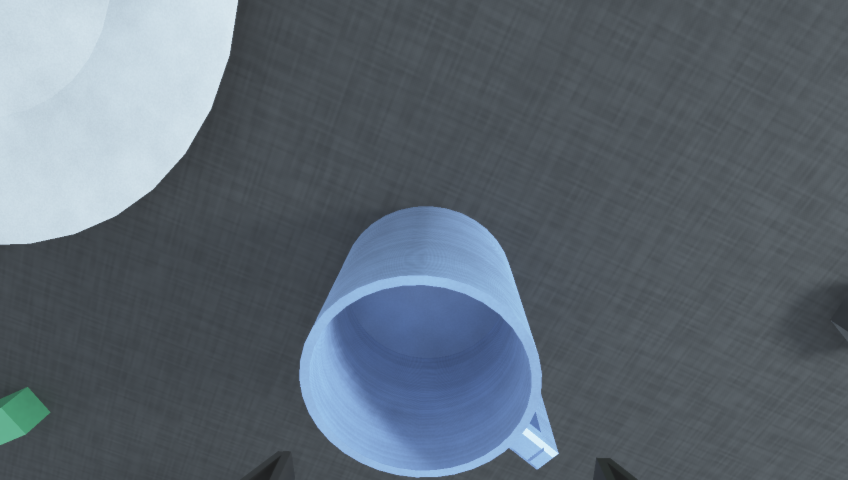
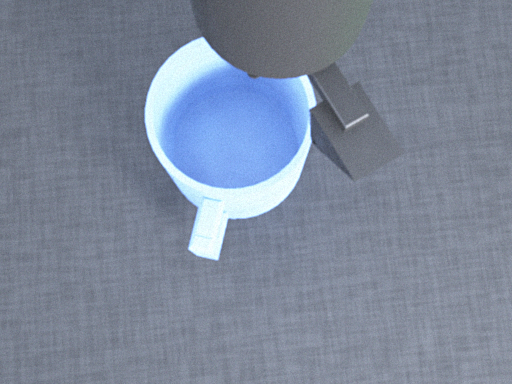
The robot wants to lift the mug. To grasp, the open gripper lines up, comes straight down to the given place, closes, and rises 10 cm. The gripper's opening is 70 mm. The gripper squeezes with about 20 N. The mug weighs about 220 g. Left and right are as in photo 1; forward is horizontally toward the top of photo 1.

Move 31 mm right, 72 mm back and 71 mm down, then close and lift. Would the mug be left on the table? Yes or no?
Yes

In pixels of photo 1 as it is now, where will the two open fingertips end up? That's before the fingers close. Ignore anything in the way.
[429, 465] and [596, 468]

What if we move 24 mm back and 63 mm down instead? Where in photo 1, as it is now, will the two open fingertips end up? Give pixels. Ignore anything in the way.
[348, 381] and [535, 384]

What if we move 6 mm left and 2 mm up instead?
[264, 469] and [568, 476]

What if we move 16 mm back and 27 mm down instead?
[324, 434] and [560, 439]
